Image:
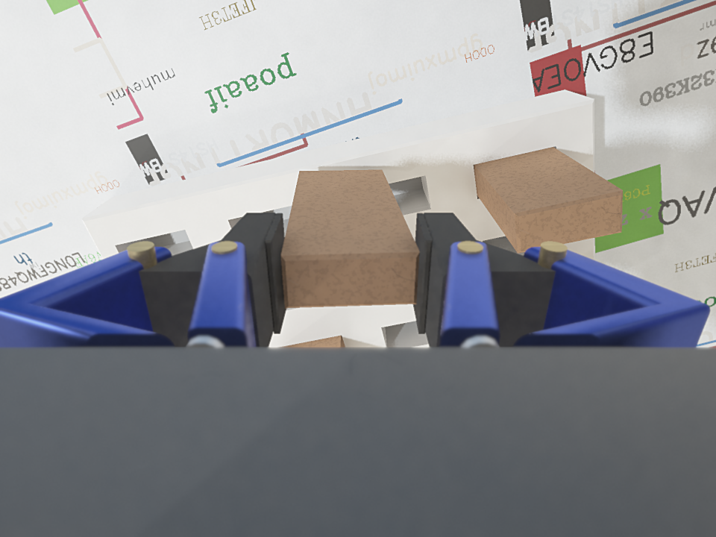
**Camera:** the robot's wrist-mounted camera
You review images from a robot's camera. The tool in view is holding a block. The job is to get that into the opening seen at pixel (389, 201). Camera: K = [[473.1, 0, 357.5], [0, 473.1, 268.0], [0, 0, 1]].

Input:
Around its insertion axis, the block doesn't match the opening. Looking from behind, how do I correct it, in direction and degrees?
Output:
Counter-clockwise by 13.1°

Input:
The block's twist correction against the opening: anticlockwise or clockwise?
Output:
The twist correction is anticlockwise.

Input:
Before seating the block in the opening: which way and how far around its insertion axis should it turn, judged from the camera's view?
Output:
counterclockwise 13.1°

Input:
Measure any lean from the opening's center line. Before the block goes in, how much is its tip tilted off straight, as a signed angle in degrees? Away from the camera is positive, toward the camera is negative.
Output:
+2.0°

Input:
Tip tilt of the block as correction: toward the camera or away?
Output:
As correction, the tip should be tilted 2.0° toward the camera.

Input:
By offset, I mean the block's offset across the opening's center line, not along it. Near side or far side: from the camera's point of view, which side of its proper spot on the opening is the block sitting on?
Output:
Near side

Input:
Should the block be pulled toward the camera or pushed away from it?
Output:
pushed

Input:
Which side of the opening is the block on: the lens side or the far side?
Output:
the lens side

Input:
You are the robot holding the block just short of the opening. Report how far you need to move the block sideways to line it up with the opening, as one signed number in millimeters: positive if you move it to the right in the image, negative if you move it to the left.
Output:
+18.5 mm

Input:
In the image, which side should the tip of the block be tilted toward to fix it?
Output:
Right

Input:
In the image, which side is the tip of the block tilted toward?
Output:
Left

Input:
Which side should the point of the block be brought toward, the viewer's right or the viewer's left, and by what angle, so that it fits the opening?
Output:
The viewer's right, 3.6°
